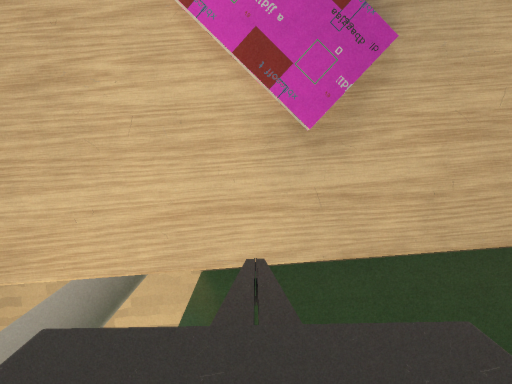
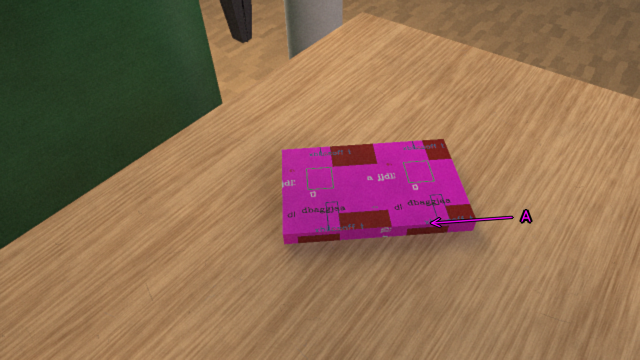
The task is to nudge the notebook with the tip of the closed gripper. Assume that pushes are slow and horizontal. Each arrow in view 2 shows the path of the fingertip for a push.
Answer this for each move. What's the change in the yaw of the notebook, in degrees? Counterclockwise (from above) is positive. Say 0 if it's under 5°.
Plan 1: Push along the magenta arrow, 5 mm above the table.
-13
